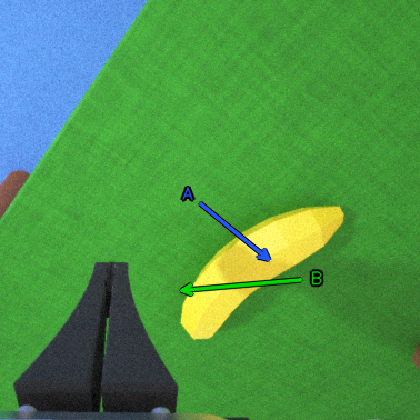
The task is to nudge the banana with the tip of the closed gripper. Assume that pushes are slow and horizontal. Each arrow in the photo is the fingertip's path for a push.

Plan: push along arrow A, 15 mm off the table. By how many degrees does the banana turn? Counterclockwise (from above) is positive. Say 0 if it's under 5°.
-27

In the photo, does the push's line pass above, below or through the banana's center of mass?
Above it

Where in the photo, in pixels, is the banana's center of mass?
[240, 274]

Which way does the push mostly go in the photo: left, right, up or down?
right
